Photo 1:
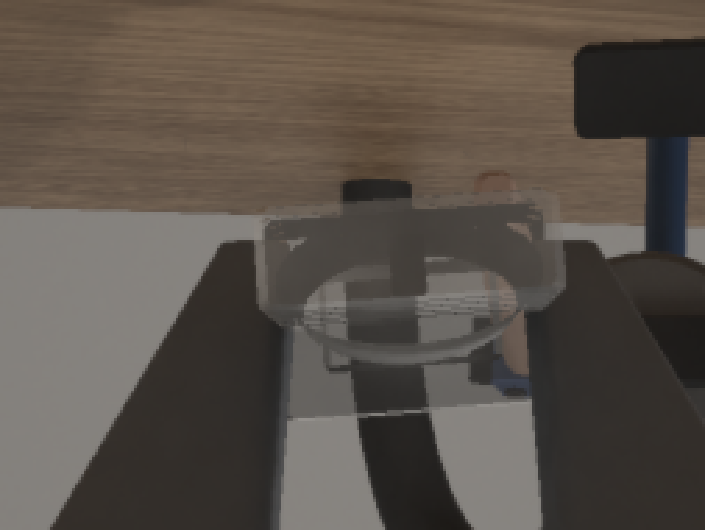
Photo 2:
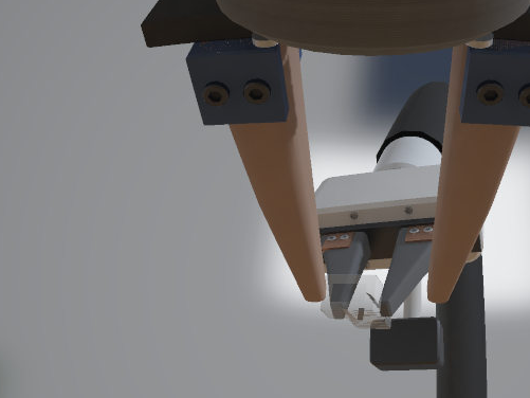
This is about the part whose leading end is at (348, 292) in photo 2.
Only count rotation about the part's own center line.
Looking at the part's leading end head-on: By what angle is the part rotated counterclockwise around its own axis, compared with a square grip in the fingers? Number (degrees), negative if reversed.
-4
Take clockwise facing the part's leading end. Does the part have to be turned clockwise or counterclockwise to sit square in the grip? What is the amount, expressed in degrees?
Counterclockwise, 4°
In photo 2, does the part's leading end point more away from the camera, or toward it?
Toward
